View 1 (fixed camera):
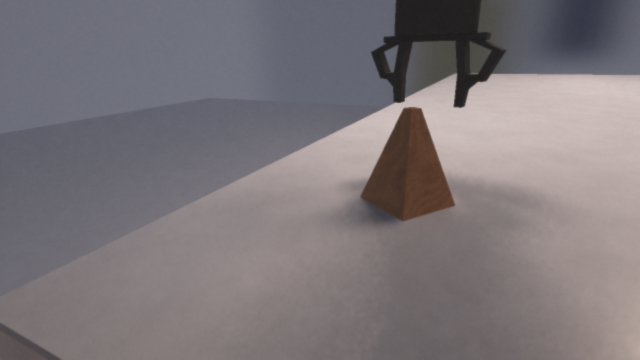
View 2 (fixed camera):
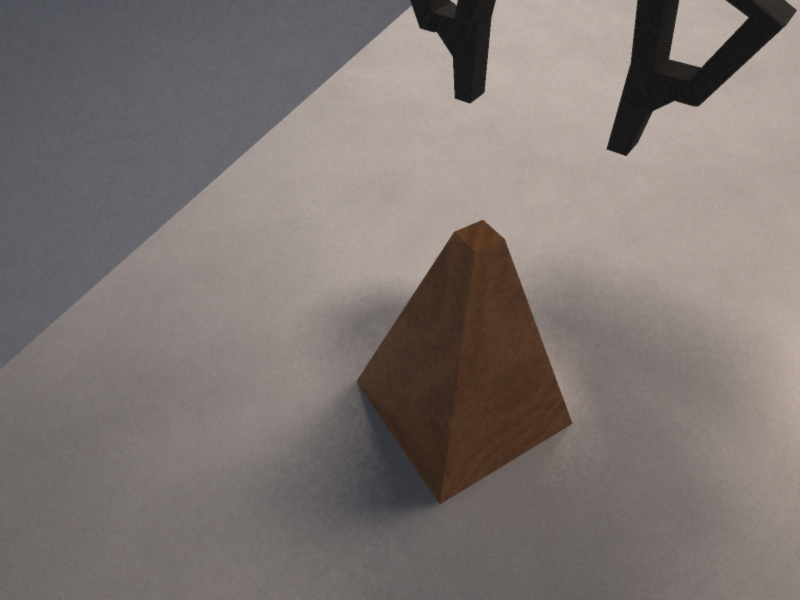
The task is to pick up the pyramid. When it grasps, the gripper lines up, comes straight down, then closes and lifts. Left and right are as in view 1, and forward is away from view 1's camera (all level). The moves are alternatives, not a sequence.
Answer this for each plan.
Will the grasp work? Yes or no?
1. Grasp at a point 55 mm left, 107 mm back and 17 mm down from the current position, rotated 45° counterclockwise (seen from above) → No
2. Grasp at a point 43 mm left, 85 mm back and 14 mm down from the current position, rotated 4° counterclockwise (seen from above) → No
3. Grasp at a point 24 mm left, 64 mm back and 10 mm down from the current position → No
